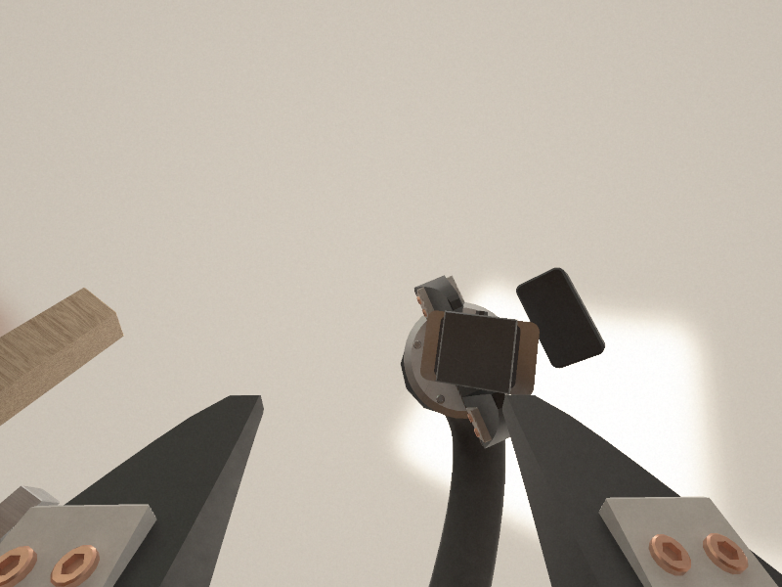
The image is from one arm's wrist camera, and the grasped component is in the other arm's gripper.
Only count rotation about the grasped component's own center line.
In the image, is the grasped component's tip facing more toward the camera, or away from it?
Toward

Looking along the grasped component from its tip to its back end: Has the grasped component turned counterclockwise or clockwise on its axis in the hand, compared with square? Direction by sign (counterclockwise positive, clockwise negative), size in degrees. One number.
-31.6
